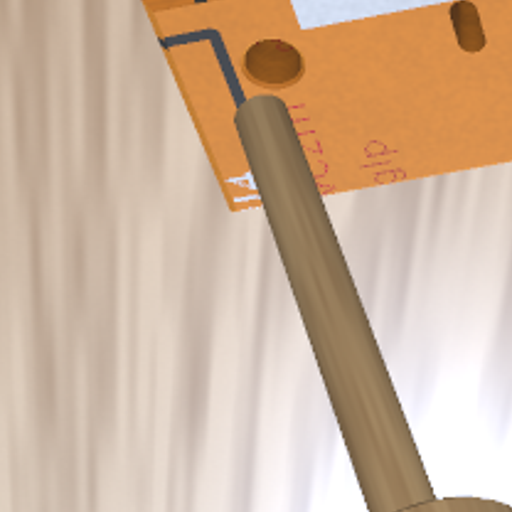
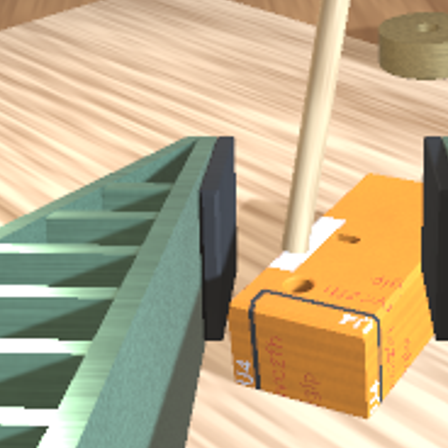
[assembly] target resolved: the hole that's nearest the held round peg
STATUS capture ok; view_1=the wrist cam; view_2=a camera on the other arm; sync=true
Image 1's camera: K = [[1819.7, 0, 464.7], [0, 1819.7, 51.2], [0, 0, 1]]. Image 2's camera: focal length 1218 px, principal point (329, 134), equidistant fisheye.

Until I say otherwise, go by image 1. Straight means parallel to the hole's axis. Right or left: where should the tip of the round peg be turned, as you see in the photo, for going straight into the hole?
right

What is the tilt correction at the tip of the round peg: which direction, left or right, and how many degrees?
Right, 17°

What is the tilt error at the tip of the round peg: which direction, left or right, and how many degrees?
Left, 17°
